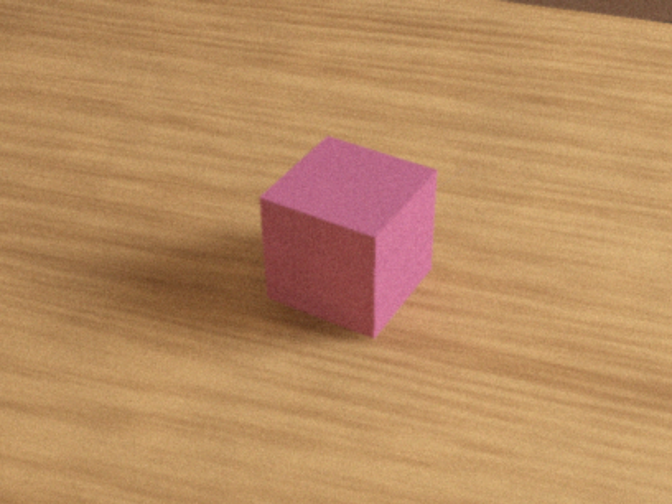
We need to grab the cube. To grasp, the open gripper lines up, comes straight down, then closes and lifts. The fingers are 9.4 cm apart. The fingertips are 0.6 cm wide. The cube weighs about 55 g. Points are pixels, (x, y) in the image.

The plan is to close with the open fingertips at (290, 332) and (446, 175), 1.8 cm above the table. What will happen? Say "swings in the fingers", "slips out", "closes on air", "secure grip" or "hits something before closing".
secure grip
